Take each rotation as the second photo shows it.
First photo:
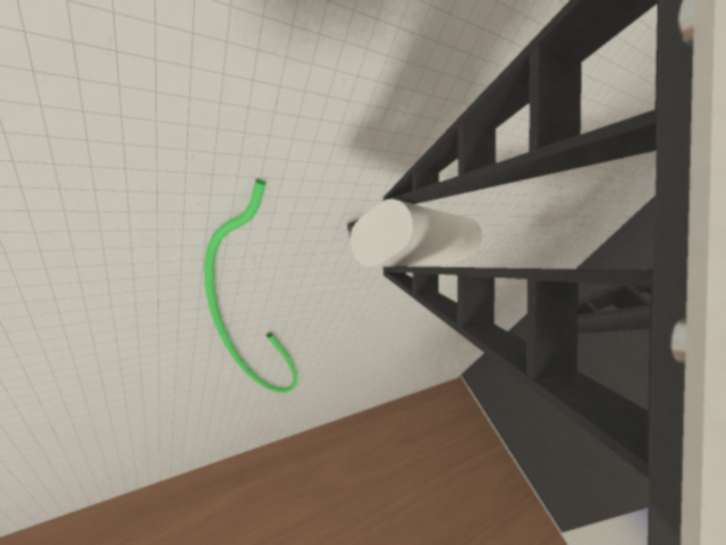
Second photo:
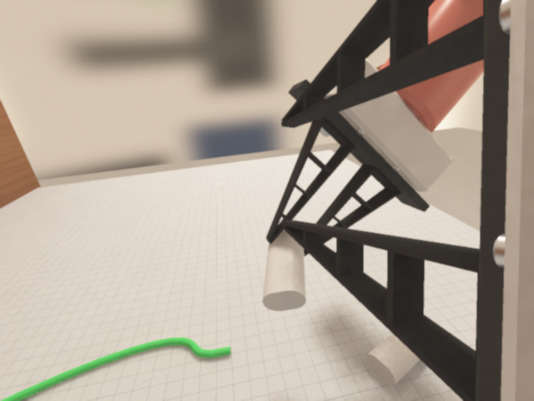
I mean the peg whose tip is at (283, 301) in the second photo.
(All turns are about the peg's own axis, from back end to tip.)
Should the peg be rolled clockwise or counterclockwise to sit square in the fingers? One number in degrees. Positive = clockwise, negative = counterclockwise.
-27.6
